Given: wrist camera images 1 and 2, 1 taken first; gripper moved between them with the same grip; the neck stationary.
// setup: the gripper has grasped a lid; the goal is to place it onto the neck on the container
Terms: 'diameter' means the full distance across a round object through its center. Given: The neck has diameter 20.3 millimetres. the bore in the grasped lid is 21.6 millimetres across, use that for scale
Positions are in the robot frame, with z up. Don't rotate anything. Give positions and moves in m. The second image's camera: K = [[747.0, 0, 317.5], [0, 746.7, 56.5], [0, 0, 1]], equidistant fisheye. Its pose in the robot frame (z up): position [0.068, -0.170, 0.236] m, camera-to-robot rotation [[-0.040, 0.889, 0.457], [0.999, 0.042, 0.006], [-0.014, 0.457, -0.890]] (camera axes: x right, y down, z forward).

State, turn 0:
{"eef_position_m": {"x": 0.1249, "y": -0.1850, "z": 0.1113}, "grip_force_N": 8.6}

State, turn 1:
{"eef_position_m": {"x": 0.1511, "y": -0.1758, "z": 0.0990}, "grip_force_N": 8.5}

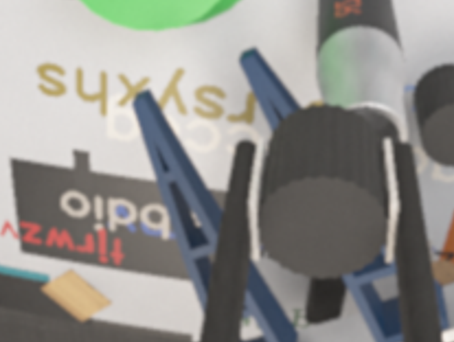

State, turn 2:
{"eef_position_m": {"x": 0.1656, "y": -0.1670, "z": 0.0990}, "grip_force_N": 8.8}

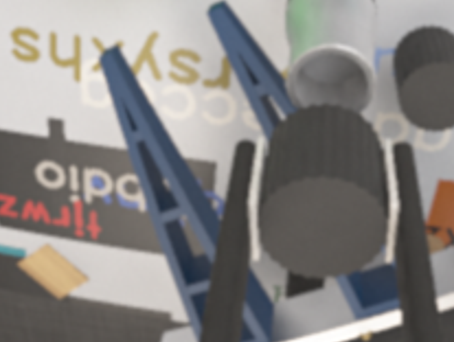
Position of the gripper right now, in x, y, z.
{"x": 0.1656, "y": -0.1670, "z": 0.0990}

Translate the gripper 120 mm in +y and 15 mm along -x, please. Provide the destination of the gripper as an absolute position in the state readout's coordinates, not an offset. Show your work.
Now at {"x": 0.1656, "y": -0.1670, "z": 0.0990}
Move by {"x": -0.0150, "y": 0.1200, "z": 0.0000}
x: 0.1656 - 0.0150 = 0.1506
y: -0.1670 + 0.1200 = -0.0470
z: 0.0990 + 0.0000 = 0.0990
Answer: {"x": 0.1506, "y": -0.0470, "z": 0.0990}
